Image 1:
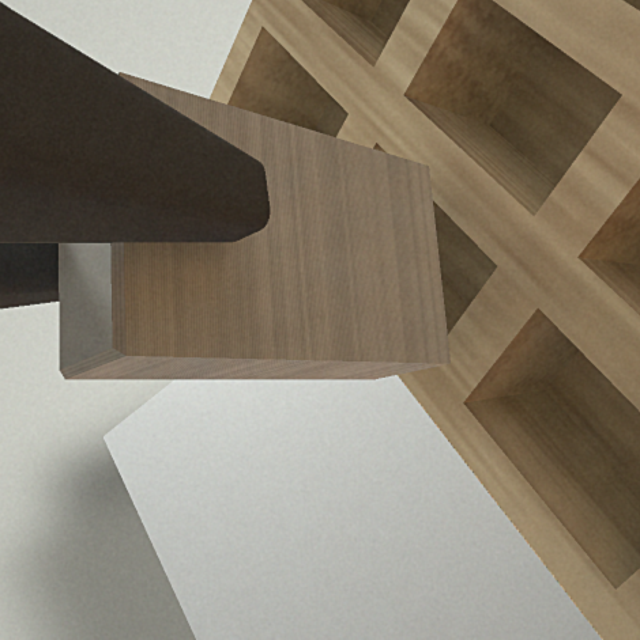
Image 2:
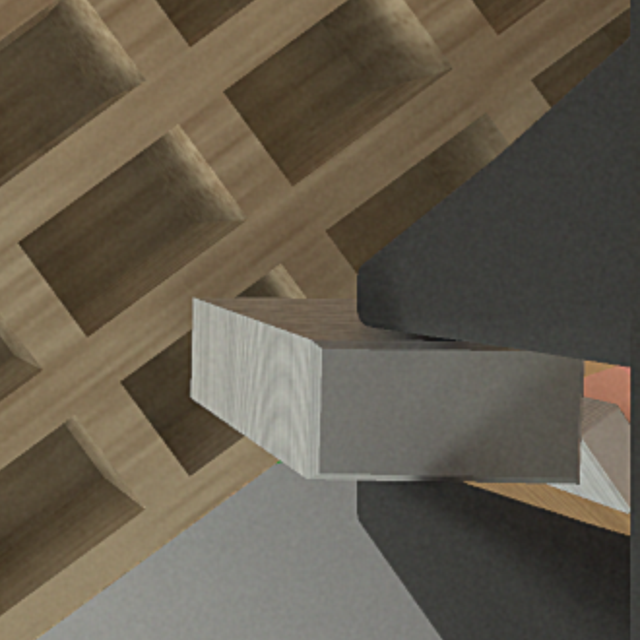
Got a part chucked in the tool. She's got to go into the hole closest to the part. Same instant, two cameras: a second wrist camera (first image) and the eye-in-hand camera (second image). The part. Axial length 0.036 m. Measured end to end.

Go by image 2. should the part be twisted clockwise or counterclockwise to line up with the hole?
counterclockwise

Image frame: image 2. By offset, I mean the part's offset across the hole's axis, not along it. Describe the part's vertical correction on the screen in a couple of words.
Move it down

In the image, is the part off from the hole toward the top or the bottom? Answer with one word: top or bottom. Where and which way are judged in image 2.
top

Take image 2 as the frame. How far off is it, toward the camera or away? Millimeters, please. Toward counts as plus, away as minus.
-3.7 mm

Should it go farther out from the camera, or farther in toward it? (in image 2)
Farther in toward the camera, 3.7 mm.

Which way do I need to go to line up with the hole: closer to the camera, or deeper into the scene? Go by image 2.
Closer to the camera.

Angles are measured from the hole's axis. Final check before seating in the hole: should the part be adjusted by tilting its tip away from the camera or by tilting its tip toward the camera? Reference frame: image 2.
It should be adjusted by tilting its tip 4° toward the camera.

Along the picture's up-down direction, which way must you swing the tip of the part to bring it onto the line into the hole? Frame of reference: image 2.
Downward

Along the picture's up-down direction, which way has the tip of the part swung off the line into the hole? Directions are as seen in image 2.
Upward

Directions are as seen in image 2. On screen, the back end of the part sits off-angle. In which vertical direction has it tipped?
Down
